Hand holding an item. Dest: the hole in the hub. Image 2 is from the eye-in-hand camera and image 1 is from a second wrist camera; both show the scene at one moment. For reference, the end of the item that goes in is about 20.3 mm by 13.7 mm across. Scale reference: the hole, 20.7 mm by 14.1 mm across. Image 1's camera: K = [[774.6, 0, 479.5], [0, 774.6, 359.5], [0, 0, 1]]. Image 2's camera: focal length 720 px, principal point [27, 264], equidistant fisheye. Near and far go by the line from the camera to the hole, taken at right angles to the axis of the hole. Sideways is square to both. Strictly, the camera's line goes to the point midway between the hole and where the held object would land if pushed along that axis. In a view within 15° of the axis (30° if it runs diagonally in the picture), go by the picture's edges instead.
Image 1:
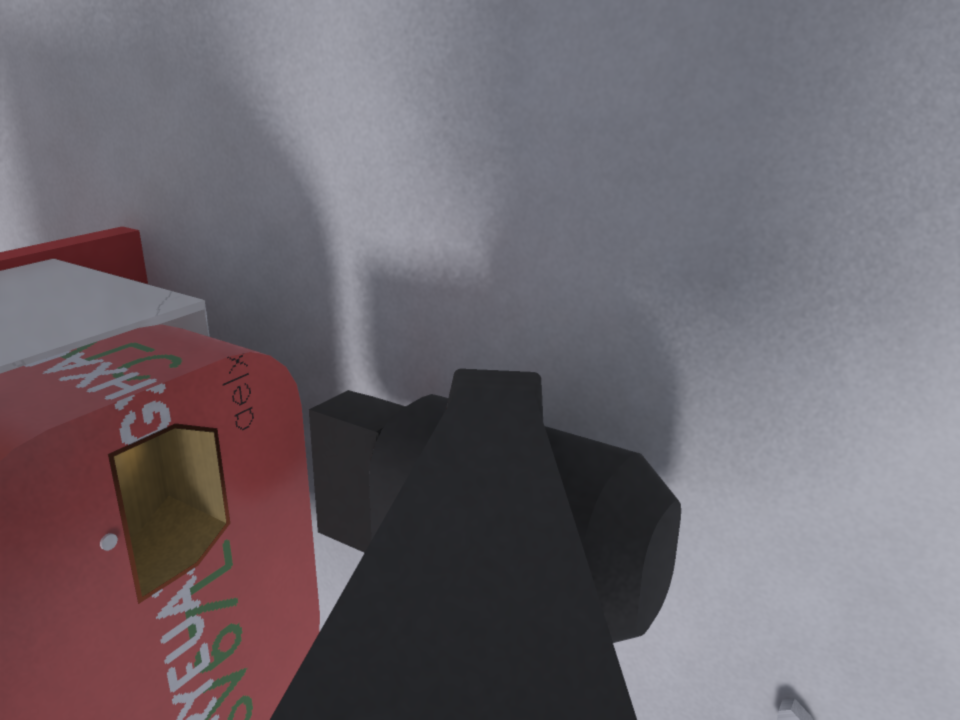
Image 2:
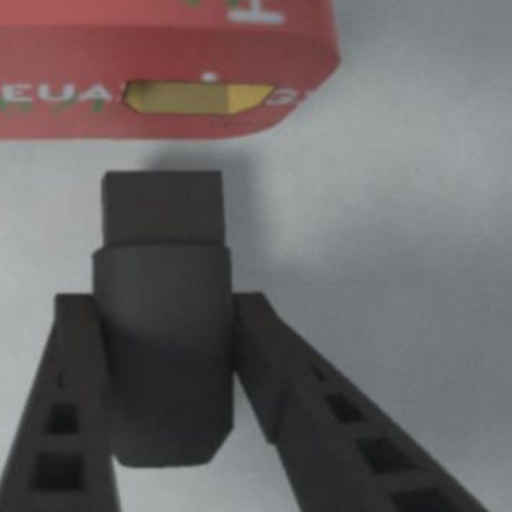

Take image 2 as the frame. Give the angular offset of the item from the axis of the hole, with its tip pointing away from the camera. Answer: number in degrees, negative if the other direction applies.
0
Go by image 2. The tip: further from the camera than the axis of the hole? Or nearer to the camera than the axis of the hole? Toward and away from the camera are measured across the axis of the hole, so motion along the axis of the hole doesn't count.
further
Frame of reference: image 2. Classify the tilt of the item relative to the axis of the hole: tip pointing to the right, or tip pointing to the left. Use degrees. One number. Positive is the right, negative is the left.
-1
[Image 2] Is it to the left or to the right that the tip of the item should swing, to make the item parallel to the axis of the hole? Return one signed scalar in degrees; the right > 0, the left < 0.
1
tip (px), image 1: [344, 453]
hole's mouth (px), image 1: [176, 503]
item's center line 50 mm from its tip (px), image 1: [659, 567]
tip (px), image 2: [157, 178]
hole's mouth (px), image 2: [194, 99]
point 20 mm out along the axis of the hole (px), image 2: [201, 232]
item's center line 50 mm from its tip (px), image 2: [163, 461]
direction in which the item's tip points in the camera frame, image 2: [-0.01, -1.00, 0.10]
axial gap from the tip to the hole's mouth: 7 mm
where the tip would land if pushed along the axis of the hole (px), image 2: [156, 141]
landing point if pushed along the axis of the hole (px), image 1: [311, 441]
